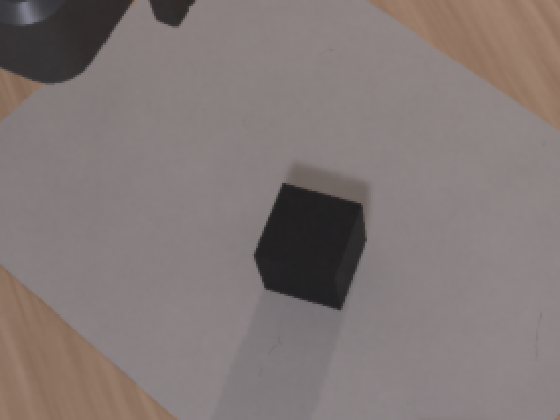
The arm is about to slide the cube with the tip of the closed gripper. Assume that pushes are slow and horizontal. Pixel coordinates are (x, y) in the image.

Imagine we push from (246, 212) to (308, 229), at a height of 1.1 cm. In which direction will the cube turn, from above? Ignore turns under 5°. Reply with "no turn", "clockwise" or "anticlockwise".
clockwise
